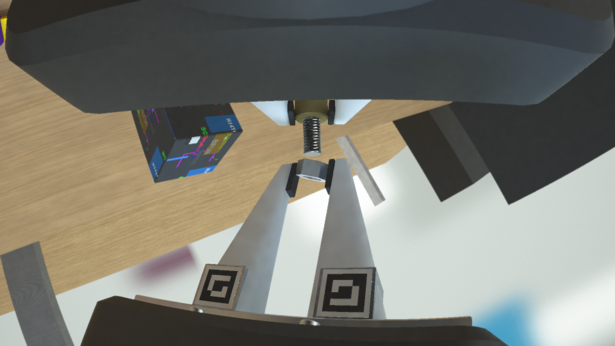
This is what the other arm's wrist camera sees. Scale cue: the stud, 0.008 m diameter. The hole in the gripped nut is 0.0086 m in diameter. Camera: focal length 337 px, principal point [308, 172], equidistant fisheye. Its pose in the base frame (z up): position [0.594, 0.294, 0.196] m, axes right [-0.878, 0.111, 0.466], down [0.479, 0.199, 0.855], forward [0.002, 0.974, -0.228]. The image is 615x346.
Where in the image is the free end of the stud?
[312, 154]
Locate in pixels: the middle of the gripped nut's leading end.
[315, 162]
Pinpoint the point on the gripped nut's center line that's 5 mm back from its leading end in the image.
[312, 174]
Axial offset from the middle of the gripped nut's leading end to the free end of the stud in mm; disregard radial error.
4.0 mm
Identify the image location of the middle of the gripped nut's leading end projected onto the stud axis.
[312, 163]
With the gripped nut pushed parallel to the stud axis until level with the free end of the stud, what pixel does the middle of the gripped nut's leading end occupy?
[314, 153]
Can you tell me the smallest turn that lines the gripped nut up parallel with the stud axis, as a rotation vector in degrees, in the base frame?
[2, -14, -1]
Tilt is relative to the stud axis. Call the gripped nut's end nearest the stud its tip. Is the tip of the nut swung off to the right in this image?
Yes.
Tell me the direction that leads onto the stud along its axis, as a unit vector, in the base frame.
[-0.45, 0.00, -0.89]
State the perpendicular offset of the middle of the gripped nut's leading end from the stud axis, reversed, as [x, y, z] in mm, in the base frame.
[1.0, 0.9, -0.5]
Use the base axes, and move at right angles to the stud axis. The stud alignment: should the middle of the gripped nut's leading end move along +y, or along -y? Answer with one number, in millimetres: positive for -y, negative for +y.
-0.9
